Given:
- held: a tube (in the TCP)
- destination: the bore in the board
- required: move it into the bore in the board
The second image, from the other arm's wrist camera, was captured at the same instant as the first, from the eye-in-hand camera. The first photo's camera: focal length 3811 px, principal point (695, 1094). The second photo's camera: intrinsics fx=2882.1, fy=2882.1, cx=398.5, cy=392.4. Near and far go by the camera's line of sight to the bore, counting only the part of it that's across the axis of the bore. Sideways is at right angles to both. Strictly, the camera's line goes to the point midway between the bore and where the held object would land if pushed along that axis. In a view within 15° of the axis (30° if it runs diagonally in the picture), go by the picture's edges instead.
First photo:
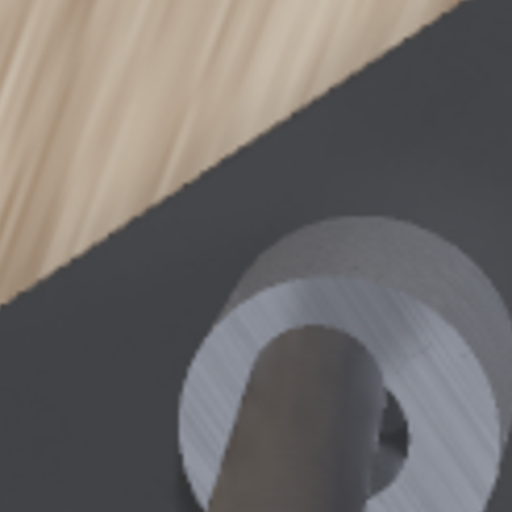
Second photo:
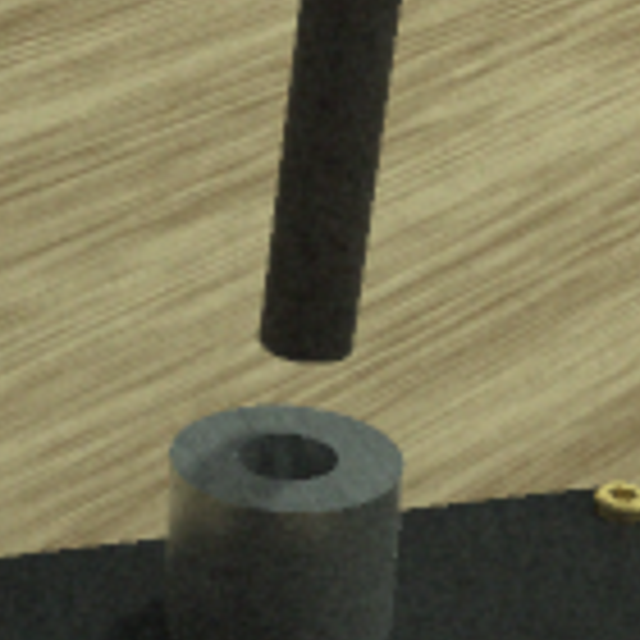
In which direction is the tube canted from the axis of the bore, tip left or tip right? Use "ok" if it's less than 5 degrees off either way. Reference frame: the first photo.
ok

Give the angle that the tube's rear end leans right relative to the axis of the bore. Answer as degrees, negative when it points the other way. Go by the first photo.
3

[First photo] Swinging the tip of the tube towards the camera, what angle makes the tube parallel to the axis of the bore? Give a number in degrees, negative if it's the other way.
2

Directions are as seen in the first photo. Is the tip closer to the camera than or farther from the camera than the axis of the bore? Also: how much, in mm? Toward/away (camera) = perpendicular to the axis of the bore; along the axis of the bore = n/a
Closer, 4.8 mm
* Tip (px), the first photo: (316, 392)
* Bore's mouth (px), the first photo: (339, 435)
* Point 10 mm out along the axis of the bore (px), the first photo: (319, 481)
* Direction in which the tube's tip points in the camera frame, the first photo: [-0.02, -0.44, 0.90]
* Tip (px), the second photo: (305, 343)
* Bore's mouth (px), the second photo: (287, 456)
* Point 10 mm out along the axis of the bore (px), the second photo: (293, 355)
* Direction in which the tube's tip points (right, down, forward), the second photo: [-0.13, 0.89, 0.44]
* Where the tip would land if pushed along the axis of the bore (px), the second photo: (300, 431)
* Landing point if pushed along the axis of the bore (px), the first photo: (334, 354)

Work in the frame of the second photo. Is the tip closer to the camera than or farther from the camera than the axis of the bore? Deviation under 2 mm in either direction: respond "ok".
Farther

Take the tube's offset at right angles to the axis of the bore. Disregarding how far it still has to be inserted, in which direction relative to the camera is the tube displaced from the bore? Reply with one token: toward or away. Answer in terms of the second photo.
away

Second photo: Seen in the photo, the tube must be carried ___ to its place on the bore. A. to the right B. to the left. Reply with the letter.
B
